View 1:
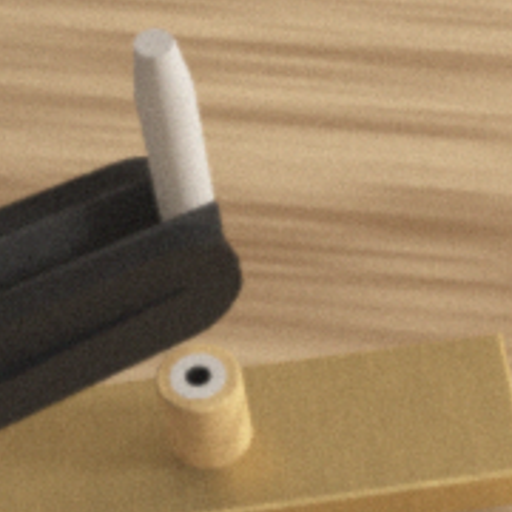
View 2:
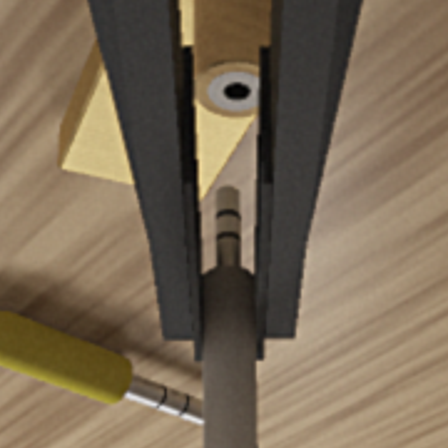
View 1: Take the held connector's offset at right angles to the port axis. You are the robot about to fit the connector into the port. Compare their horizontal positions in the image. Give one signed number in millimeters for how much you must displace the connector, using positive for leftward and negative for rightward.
+3.2 mm
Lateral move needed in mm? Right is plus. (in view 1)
-3.2 mm
